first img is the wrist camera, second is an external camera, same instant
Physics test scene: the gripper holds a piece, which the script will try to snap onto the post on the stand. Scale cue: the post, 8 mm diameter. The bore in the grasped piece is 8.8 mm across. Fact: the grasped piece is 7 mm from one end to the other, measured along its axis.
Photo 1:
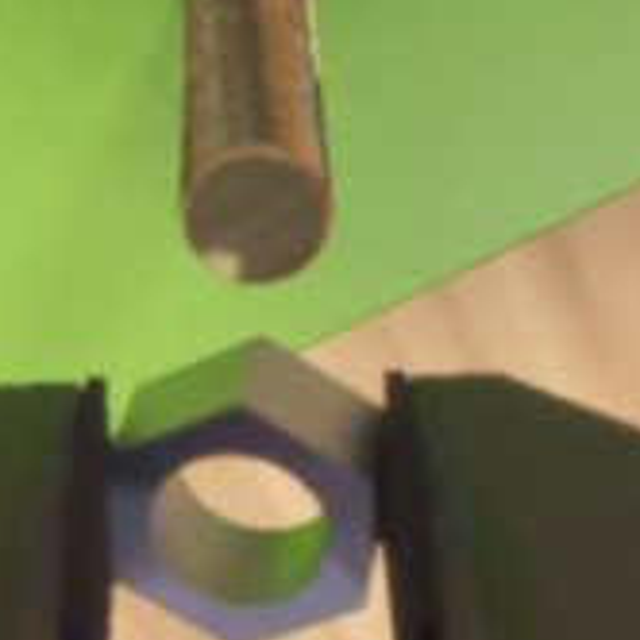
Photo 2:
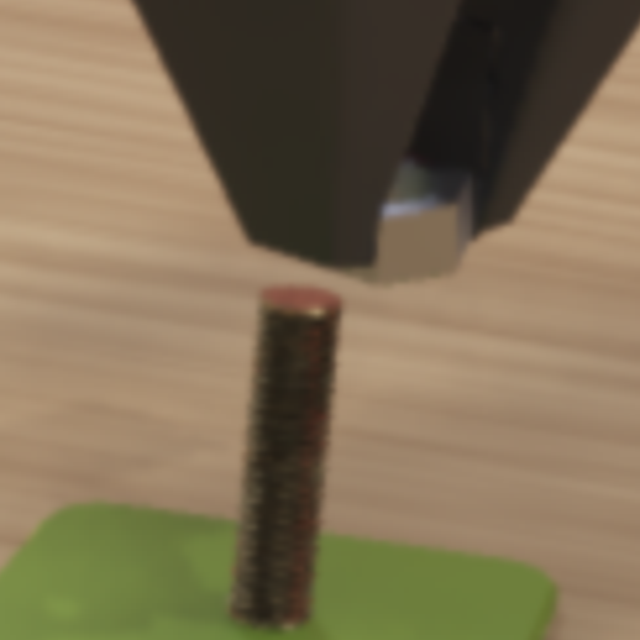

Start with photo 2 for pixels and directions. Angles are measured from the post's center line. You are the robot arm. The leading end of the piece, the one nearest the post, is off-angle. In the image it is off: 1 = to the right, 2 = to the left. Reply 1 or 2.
1
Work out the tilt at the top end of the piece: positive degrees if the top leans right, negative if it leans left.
-7°
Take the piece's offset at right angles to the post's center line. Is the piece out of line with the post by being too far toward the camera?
Yes
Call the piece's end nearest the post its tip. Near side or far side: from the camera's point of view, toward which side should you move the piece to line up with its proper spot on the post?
Far side
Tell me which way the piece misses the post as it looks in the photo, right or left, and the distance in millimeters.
Right, 7.8 millimeters
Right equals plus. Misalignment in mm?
7.8 mm
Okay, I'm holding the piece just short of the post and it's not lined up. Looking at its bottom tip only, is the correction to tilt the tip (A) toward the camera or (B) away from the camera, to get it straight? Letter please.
A
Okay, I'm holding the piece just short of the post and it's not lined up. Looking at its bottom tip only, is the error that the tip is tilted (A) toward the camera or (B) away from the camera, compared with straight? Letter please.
B
